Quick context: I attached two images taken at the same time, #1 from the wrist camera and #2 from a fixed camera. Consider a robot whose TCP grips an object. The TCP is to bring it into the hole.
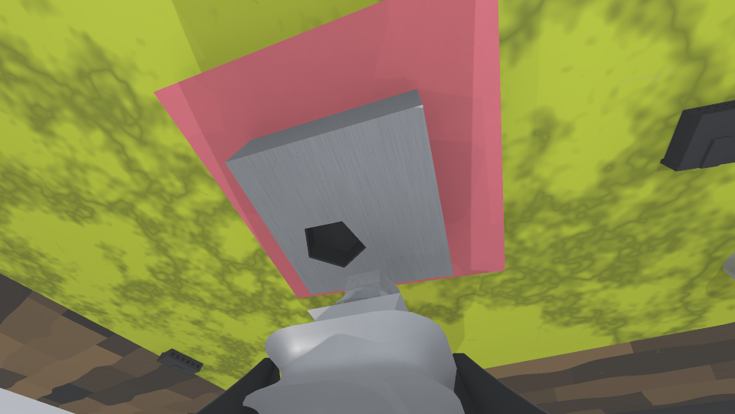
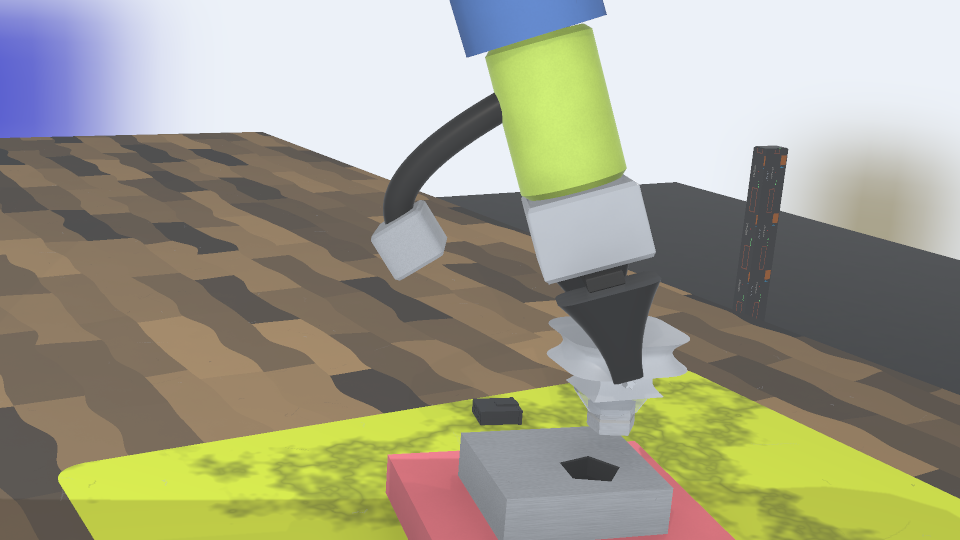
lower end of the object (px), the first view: (371, 287)
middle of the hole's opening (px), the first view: (333, 245)
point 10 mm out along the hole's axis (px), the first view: (328, 262)
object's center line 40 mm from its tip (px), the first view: (366, 398)
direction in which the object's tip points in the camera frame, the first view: [0.05, -0.55, 0.83]
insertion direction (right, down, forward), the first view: [0.08, -0.57, 0.81]
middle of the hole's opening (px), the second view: (590, 468)
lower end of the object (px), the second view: (611, 428)
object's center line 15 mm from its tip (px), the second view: (613, 397)
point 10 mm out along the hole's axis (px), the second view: (592, 448)
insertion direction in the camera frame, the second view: [-0.07, 0.96, 0.26]
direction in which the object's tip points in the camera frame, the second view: [-0.04, 0.97, 0.23]
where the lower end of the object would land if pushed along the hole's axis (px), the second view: (608, 454)
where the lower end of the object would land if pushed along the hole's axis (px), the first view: (372, 263)

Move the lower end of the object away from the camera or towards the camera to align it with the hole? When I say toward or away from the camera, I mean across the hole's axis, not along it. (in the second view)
towards

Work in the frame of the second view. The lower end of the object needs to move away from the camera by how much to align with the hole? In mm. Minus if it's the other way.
-19

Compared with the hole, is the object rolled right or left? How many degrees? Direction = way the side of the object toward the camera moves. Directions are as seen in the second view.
right, 2°

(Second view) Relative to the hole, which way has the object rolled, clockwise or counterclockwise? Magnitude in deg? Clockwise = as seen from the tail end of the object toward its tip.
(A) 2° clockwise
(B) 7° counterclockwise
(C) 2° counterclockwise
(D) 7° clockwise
C

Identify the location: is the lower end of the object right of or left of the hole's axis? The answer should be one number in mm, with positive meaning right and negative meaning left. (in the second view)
8

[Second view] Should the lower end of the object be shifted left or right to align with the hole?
left

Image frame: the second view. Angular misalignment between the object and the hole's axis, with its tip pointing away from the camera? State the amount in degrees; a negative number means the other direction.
-1

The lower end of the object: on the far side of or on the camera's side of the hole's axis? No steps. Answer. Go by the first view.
far side

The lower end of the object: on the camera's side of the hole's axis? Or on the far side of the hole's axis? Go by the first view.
far side

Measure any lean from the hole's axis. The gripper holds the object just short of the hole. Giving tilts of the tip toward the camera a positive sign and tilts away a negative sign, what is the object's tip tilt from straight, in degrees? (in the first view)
-2°

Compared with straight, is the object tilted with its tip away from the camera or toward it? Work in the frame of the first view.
It's tilted with its tip away from the camera.
